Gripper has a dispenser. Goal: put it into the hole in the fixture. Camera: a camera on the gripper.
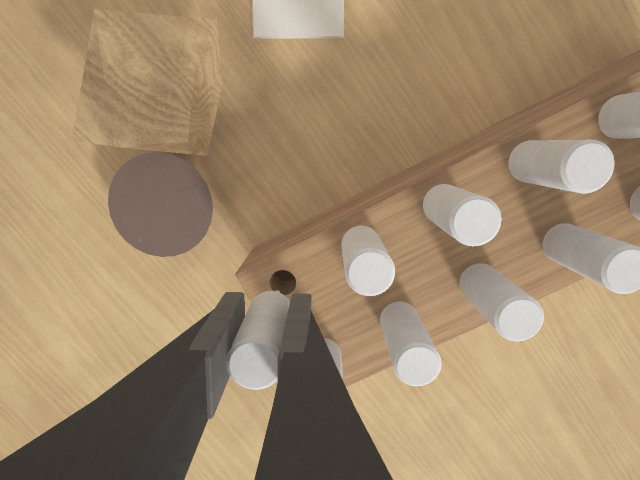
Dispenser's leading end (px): (277, 292)
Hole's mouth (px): (282, 282)
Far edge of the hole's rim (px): (279, 294)
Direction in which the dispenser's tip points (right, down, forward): [0.01, -0.22, 0.98]
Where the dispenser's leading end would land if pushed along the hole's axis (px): (278, 289)
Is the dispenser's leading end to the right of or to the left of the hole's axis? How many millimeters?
1 mm left
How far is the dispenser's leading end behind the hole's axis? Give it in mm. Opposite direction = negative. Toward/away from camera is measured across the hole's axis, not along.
3
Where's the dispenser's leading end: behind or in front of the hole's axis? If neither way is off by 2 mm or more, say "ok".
Behind
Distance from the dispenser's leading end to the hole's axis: 3 mm
